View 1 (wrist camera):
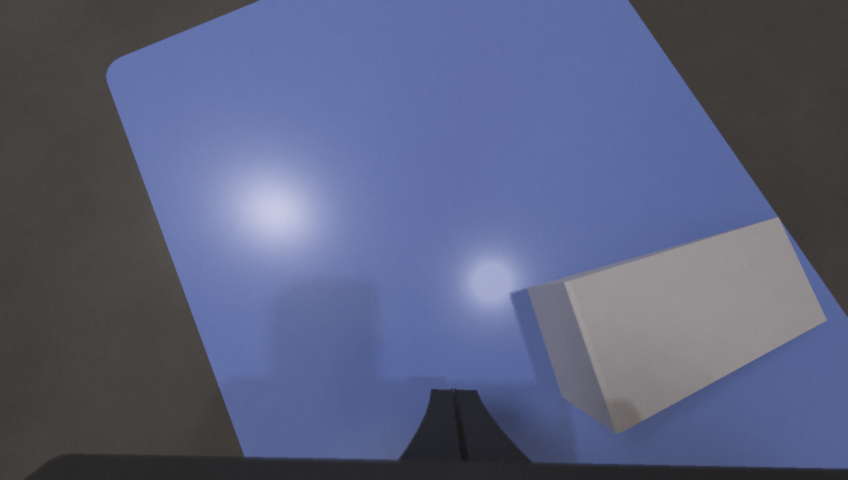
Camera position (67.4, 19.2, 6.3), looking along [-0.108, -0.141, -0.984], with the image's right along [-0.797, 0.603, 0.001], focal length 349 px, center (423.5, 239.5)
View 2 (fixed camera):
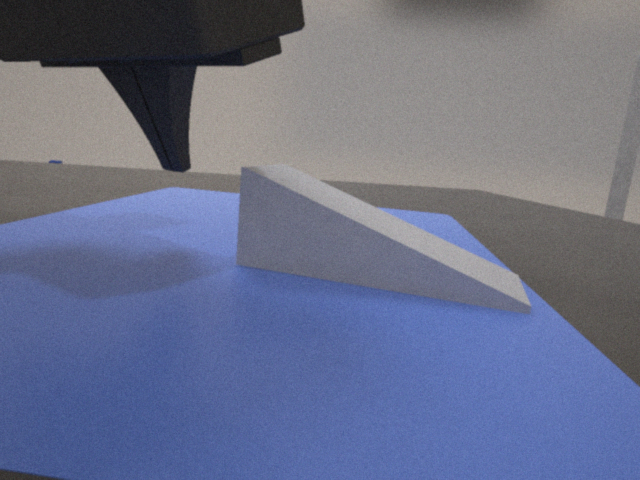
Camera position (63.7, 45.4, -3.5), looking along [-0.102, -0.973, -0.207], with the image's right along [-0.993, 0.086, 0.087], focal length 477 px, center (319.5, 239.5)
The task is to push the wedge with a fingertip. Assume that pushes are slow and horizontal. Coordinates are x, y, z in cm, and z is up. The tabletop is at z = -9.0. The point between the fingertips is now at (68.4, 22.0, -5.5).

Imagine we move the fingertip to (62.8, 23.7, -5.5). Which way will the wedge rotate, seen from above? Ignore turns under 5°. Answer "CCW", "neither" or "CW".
neither

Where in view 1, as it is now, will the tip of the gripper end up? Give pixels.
(618, 331)

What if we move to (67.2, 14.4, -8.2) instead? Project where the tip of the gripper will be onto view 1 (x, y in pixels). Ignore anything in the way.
(359, 211)

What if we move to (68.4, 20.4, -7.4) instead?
(423, 346)

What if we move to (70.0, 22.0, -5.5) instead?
(411, 429)

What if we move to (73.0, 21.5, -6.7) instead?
(331, 461)
